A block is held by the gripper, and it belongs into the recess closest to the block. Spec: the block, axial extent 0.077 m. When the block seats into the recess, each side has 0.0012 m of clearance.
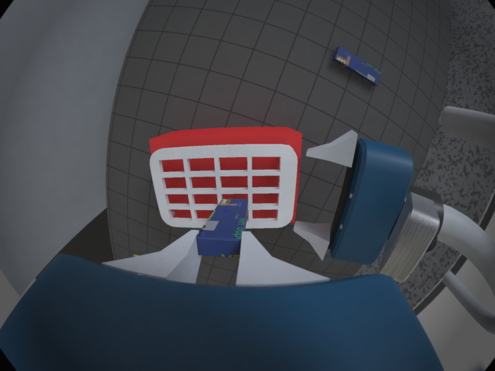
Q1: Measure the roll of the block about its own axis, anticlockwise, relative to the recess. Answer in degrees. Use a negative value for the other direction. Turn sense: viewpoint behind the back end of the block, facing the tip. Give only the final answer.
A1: -1
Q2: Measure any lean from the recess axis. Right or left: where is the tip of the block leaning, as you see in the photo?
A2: right
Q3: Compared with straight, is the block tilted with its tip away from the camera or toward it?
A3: It's tilted with its tip away from the camera.
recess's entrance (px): (234, 200)
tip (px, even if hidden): (235, 204)
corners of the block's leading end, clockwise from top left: (223, 199), (247, 199), (247, 209), (223, 209)
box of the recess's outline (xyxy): [221, 193, 248, 206]
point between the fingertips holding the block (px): (221, 241)
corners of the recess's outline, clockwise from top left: (221, 193), (248, 193), (248, 206), (222, 206)
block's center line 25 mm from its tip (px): (231, 213)
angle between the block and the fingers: 12°
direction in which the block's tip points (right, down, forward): [0.03, -0.17, 0.98]
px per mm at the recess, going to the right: 1.1
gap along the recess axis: 10 mm
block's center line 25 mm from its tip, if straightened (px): (233, 220)
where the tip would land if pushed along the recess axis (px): (236, 199)
